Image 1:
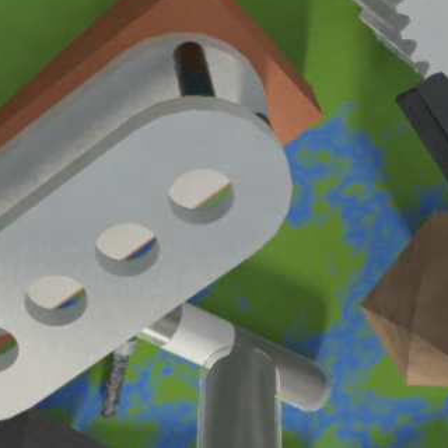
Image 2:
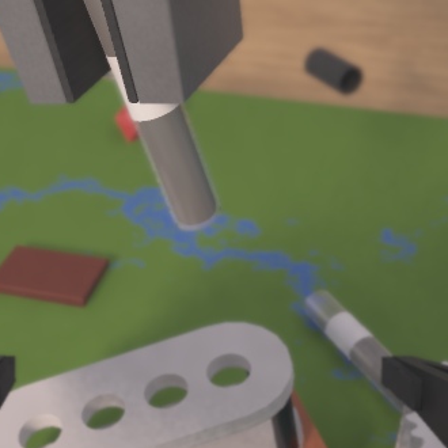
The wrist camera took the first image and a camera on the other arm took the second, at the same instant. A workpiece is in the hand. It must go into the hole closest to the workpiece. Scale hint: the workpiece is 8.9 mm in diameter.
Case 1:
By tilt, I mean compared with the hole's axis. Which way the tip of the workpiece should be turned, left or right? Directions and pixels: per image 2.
It should be turned to the left.

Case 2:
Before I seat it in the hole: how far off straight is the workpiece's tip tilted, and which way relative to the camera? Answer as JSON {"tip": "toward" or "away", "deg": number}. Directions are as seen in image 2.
{"tip": "toward", "deg": 4}

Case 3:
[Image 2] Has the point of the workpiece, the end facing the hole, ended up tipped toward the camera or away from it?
Toward the camera

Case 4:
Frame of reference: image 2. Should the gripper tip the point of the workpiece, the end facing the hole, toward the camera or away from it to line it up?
Away from it

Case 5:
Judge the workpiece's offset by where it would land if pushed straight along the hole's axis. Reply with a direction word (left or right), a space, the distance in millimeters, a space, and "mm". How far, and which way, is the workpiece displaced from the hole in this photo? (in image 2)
right 1.0 mm

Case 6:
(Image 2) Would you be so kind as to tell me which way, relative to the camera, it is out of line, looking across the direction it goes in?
Away from the camera
